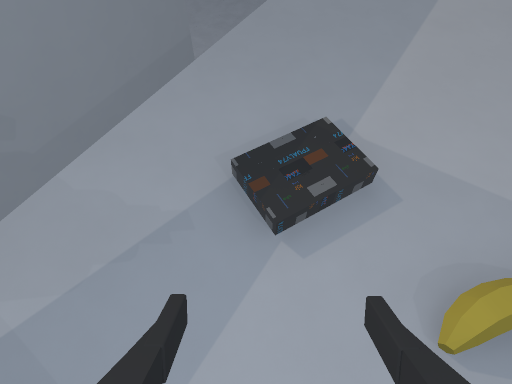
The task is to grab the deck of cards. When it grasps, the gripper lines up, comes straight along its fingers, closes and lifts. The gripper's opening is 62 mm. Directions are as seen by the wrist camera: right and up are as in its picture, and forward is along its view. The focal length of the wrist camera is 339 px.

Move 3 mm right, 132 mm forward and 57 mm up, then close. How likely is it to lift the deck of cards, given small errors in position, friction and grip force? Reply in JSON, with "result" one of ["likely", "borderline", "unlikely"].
{"result": "unlikely"}

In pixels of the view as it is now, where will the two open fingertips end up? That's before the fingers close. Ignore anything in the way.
(228, 169) and (311, 170)

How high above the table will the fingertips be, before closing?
25 mm

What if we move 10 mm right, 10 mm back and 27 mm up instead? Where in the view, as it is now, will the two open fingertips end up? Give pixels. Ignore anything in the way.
(213, 234) and (407, 236)

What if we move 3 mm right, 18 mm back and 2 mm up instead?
(185, 321) and (393, 323)
